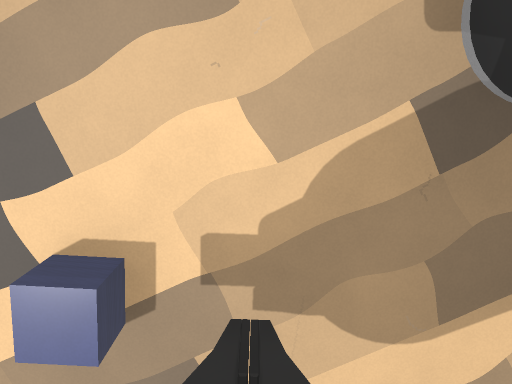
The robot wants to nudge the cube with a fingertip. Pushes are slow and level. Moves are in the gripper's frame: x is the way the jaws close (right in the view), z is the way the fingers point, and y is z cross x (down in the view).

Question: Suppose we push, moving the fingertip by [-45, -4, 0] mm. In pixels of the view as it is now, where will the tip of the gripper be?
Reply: [100, 312]

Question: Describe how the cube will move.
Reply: It slides along with almost no turn.

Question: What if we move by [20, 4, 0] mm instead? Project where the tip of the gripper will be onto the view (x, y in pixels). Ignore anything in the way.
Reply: [315, 342]

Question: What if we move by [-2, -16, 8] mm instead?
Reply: [246, 268]

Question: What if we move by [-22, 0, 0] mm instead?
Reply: [177, 327]
